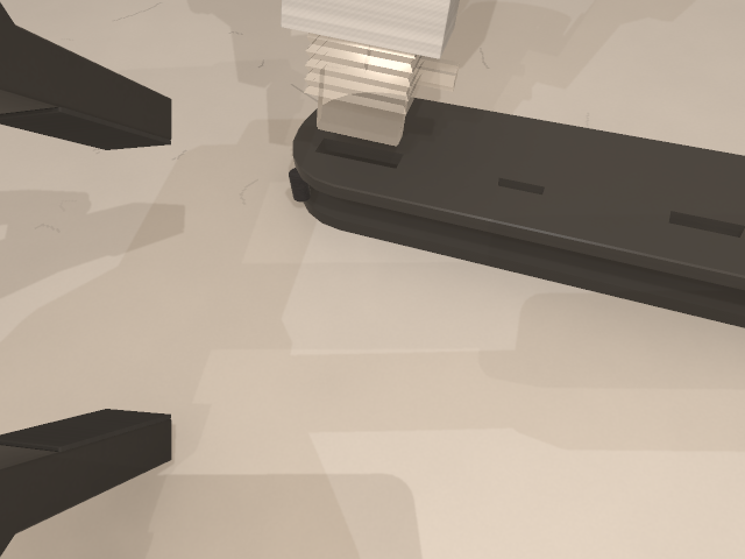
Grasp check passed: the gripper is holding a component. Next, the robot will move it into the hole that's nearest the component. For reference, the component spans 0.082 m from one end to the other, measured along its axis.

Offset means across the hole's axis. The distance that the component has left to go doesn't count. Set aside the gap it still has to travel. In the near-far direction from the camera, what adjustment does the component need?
Move it farther from the camera.
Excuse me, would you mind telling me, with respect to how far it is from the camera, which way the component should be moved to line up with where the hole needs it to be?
Farther from the camera
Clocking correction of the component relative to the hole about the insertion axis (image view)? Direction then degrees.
CW 8 deg
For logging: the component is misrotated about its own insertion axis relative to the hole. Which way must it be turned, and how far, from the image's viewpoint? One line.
clockwise 8 degrees
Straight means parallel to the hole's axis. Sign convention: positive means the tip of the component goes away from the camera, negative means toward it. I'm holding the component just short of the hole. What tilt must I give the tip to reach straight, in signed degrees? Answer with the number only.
11
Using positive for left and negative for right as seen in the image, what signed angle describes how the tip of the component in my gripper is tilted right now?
11°
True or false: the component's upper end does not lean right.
false
